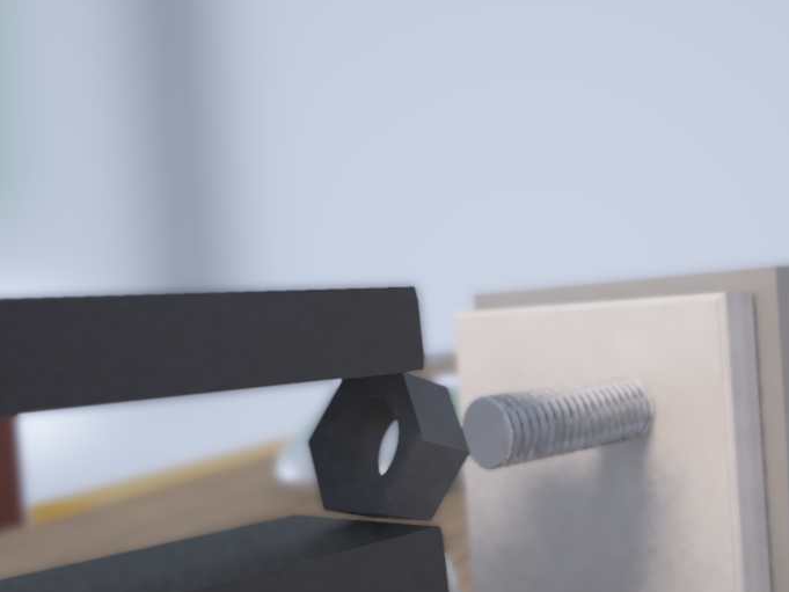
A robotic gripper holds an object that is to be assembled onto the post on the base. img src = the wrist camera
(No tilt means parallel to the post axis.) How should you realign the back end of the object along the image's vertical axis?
Tilt it down

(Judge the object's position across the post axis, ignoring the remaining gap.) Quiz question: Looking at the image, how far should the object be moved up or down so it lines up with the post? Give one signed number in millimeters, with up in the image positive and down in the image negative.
+0.6 mm

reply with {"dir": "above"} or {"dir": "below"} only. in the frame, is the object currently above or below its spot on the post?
{"dir": "below"}

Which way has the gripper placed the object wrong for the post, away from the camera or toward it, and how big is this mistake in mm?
Toward the camera, 0.7 mm.

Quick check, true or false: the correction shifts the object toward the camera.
False

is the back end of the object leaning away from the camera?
no

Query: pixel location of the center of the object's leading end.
(412, 453)

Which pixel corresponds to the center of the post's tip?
(484, 433)

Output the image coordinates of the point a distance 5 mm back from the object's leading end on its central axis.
(376, 444)

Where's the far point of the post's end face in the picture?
(461, 437)

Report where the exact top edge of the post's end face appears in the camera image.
(478, 397)

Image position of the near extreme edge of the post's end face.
(508, 428)

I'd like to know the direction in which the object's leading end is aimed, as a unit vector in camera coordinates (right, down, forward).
[0.56, 0.27, 0.78]

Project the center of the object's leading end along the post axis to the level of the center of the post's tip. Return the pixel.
(490, 438)

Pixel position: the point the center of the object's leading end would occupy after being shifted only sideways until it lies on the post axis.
(406, 447)
